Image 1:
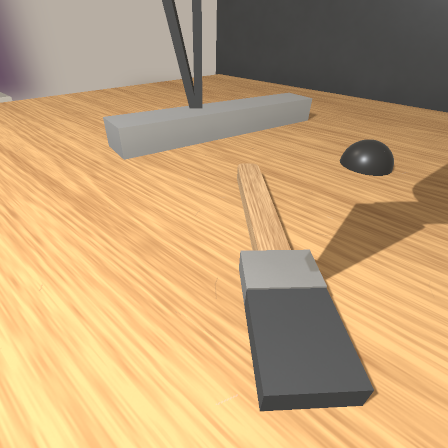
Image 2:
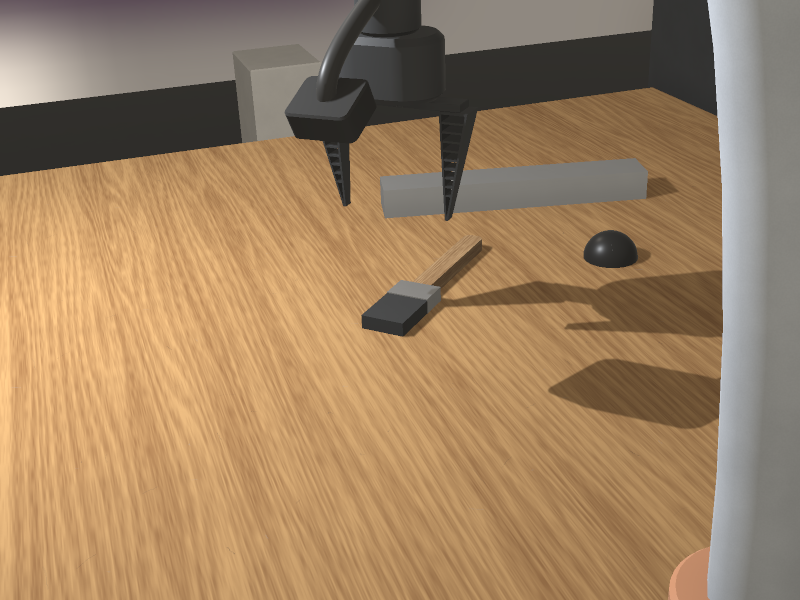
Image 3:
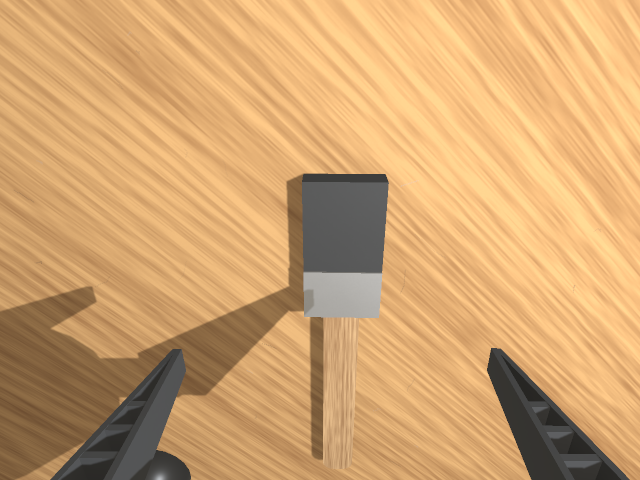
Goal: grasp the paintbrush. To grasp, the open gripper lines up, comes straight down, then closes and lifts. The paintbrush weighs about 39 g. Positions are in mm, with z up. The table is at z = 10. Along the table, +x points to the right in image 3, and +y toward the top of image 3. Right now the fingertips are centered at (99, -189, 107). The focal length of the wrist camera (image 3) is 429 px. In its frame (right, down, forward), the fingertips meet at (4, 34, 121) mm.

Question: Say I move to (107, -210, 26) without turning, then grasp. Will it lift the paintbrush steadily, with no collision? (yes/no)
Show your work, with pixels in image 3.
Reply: Open fingertips: (257, 277) and (439, 275)
Their height above the table: 16 mm
Way in: clear.
Between the pads: nothing. They close 3 mm short of it.
Answer: no
